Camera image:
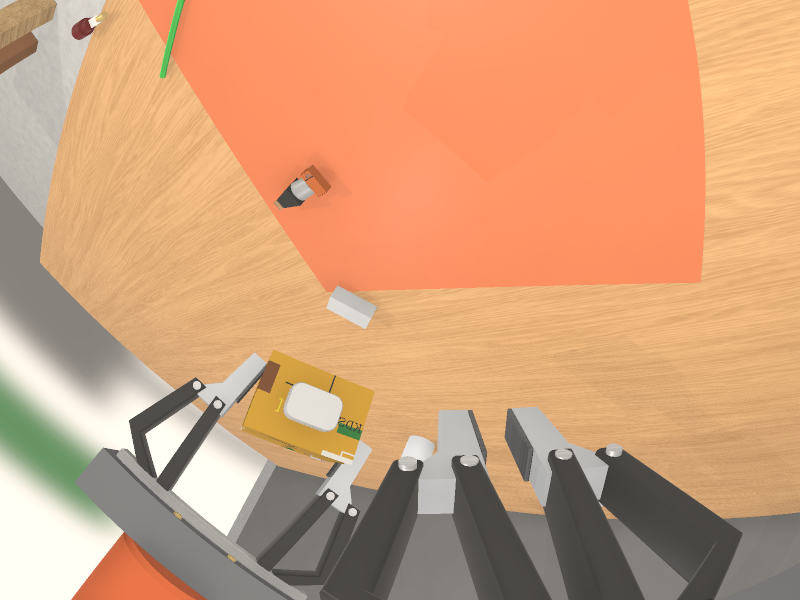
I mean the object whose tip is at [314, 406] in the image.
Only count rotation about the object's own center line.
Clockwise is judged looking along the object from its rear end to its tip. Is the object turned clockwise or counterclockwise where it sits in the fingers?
clockwise
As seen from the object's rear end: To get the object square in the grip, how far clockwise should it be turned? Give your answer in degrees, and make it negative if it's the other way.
-19
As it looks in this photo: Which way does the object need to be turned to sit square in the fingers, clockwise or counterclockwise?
clockwise
